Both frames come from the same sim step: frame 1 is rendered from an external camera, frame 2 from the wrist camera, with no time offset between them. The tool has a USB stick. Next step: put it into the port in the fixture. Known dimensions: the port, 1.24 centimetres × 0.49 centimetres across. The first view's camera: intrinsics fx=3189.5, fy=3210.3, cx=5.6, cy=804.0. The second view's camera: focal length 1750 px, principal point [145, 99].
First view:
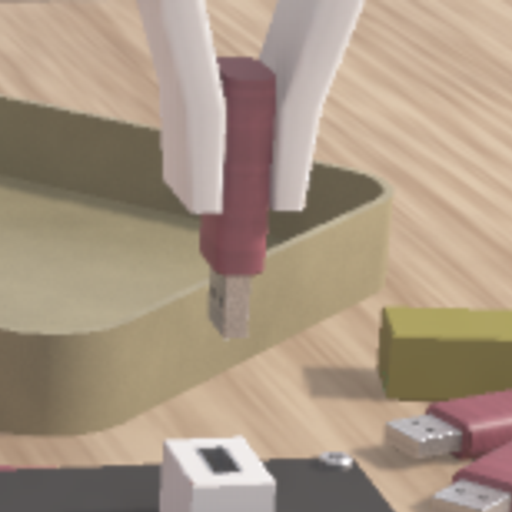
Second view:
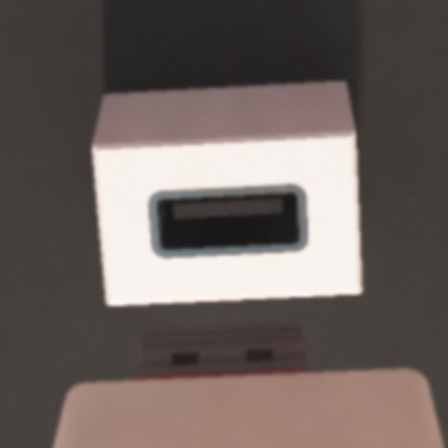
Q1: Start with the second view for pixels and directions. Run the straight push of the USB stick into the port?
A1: Yes. It's lined up and straight, so slide it straight in.
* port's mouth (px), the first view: [218, 460]
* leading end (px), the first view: [226, 327]
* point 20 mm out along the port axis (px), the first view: [225, 355]
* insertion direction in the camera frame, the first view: [-0.03, 0.89, 0.46]
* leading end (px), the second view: [224, 349]
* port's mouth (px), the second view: [228, 221]
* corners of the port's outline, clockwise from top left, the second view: [155, 199], [297, 191], [300, 243], [160, 250]
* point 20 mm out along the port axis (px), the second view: [226, 321]
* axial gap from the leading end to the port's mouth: 25.1 mm
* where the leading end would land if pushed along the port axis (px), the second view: [227, 219]
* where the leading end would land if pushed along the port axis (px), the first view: [218, 460]

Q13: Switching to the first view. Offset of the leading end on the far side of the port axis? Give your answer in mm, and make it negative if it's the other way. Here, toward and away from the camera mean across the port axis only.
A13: -0.2
